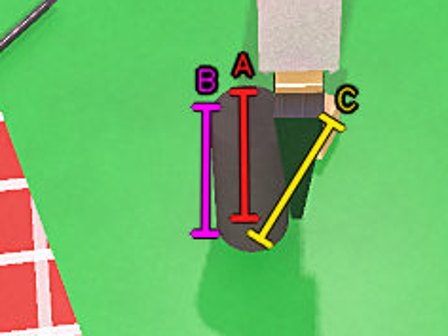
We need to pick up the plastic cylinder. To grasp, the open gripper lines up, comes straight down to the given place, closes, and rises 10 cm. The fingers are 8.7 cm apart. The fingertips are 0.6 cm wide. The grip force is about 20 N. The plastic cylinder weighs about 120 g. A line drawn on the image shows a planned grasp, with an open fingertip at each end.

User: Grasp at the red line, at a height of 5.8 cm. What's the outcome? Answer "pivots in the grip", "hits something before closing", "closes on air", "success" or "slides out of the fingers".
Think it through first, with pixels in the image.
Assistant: Open fingertips: (243, 91) and (244, 218)
Way in: clear.
The fingers overlap it by 4.1 cm from their tips.
Width at the pads: 4.1 cm
Once gripped, the pads press on it head-on.
Weight: about 120 g
Center of mass: (250, 171), 0.3 cm horizontally from the middle of where it's gripped
The pads can hold that.
Answer: success
